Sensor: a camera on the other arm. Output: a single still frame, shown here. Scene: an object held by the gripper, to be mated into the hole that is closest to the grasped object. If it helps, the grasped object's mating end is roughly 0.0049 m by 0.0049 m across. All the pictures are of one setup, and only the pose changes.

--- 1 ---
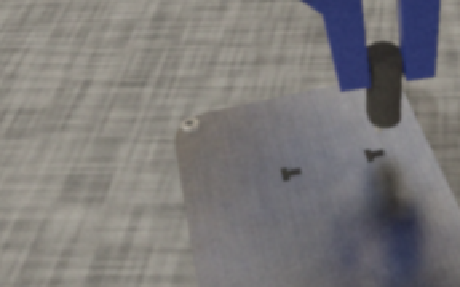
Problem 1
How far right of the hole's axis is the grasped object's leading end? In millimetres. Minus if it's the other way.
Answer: 3
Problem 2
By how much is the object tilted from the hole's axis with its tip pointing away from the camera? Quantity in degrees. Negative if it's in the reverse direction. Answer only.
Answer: 0.5
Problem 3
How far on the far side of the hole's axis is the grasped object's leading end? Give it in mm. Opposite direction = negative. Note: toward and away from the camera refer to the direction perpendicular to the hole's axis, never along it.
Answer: 4
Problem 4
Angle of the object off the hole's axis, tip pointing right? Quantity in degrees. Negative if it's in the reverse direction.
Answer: -4.2
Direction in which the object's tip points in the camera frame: [-0.03, 0.72, 0.69]
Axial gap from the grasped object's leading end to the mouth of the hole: 6 mm

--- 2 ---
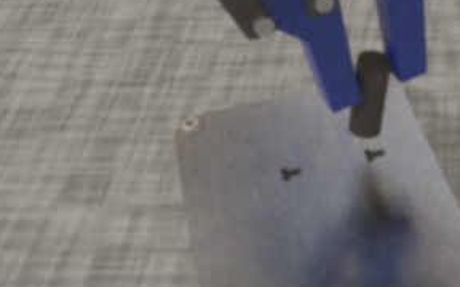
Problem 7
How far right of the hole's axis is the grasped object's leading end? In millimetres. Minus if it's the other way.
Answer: -3
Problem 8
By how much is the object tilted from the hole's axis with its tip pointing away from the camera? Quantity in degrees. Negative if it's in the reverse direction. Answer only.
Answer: -2.8
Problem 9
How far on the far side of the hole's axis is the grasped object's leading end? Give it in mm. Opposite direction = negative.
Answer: 0
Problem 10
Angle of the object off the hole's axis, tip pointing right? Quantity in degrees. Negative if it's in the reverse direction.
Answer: -10.7
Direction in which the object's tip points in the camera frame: [-0.14, 0.76, 0.64]
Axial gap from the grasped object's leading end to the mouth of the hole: 6 mm

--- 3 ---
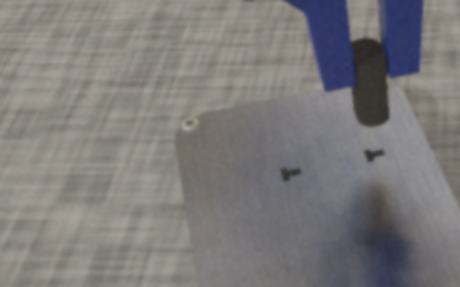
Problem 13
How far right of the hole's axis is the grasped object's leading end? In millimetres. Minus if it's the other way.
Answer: 0
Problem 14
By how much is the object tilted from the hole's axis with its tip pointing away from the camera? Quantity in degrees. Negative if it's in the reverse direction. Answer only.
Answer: 0.0
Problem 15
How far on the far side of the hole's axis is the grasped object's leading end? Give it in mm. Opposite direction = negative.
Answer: 0
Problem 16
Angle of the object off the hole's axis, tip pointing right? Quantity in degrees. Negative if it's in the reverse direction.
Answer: 0.0
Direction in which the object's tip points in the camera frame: [0.04, 0.72, 0.69]
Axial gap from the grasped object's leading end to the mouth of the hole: 10 mm

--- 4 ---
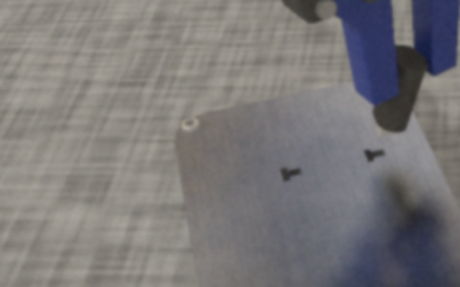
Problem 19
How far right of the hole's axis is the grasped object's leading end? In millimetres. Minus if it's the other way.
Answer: 3
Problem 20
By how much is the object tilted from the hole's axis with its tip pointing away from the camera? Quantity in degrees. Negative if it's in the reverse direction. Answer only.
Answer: -4.4
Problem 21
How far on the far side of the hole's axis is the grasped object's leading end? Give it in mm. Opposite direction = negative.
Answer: 0
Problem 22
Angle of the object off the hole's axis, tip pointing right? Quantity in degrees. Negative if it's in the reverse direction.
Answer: -18.1
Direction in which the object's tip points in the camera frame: [-0.26, 0.76, 0.60]
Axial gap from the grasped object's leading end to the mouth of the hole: 8 mm

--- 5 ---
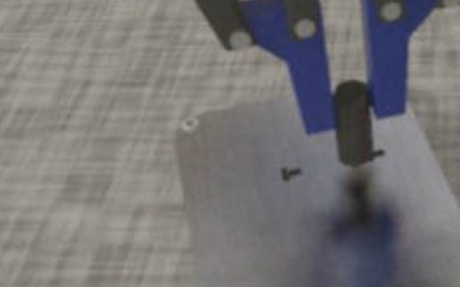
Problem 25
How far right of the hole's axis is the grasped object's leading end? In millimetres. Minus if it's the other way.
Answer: -5
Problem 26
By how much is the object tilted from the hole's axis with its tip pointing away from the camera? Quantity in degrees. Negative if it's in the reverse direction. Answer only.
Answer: 0.0
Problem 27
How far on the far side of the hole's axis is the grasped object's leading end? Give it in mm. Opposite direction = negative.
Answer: -4
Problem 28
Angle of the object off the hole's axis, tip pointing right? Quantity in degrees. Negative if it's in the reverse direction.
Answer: 0.0
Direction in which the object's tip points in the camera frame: [0.04, 0.72, 0.69]
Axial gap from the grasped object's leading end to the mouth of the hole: 0 mm

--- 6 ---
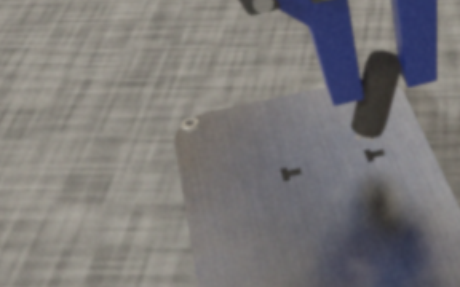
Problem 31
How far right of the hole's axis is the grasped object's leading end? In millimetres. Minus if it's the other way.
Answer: -2
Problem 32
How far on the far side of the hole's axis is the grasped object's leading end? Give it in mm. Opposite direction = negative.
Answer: -2
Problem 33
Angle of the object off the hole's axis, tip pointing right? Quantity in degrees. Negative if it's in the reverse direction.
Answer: -14.9
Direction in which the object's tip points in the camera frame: [-0.21, 0.72, 0.66]
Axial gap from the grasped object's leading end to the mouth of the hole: 8 mm

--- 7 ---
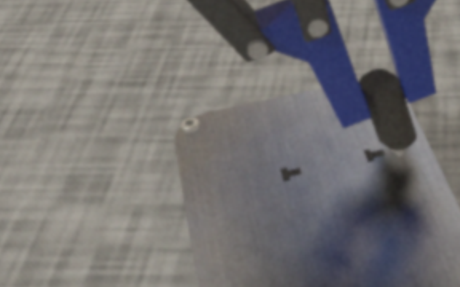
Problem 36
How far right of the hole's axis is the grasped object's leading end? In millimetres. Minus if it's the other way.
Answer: 7
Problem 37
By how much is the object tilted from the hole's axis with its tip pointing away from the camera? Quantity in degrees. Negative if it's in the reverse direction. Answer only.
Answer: 1.9
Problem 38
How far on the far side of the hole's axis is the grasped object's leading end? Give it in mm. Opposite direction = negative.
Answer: 1
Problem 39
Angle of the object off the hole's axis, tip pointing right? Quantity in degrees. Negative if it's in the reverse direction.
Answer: 11.0
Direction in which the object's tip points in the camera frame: [0.23, 0.67, 0.70]
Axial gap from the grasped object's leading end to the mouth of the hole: 1 mm

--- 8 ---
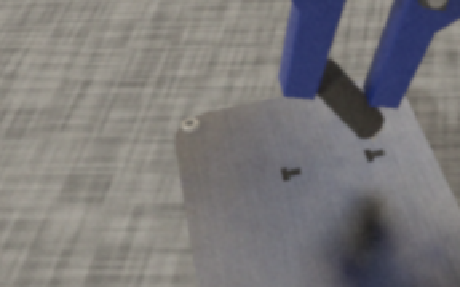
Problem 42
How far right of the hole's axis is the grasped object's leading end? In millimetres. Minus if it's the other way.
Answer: 1
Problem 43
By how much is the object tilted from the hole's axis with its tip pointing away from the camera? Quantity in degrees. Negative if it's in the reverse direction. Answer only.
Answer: 6.4
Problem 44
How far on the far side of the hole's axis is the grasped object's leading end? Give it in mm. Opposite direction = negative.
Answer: -4
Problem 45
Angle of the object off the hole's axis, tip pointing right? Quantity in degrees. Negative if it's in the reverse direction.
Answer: 28.7
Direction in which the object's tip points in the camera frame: [0.51, 0.52, 0.69]
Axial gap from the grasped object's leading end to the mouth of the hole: 12 mm
